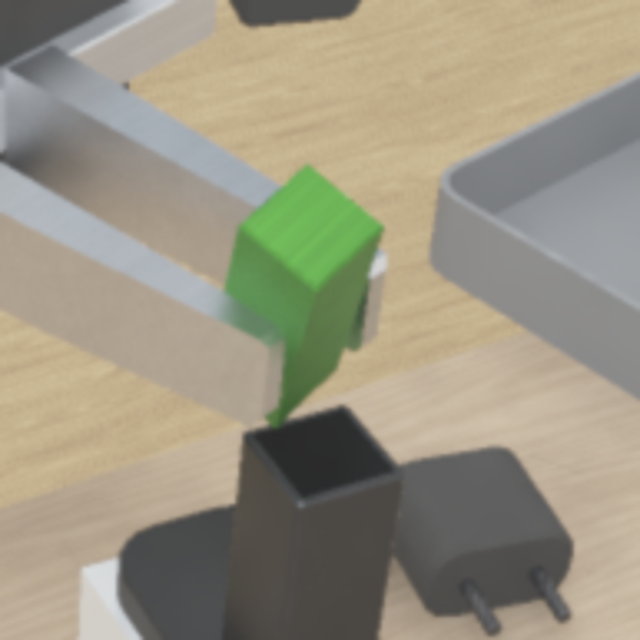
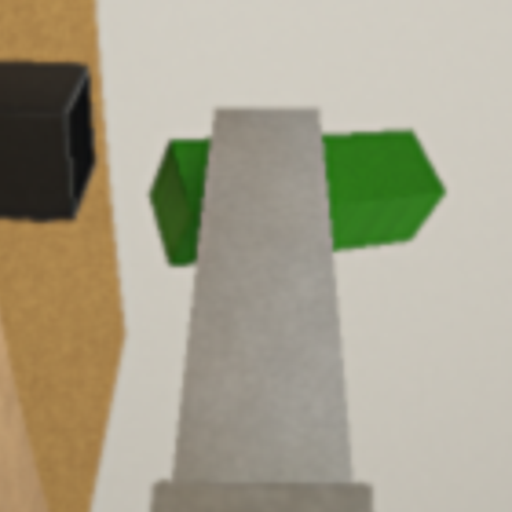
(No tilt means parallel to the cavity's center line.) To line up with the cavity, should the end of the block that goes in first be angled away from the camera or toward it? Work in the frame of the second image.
away

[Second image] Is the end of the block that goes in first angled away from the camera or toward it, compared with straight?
toward

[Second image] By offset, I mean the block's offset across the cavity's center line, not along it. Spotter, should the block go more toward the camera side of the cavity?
No

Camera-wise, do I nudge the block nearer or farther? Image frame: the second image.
farther

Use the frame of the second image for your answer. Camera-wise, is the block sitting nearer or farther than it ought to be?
nearer

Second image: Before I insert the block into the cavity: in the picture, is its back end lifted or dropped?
Lifted

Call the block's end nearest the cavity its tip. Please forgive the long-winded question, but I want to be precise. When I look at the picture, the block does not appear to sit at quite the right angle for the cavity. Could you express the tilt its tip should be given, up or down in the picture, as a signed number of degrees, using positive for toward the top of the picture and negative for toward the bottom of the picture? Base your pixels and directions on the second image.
+3°

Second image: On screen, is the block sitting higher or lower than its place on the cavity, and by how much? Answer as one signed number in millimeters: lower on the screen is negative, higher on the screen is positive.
-9.7 mm

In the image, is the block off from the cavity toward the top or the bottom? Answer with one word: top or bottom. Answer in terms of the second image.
bottom
